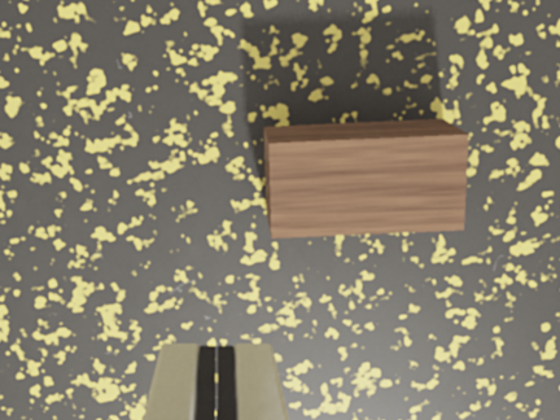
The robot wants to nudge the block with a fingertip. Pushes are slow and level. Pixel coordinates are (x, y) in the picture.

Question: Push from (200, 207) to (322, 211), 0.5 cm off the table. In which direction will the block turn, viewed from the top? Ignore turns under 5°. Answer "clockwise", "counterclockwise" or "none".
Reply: counterclockwise
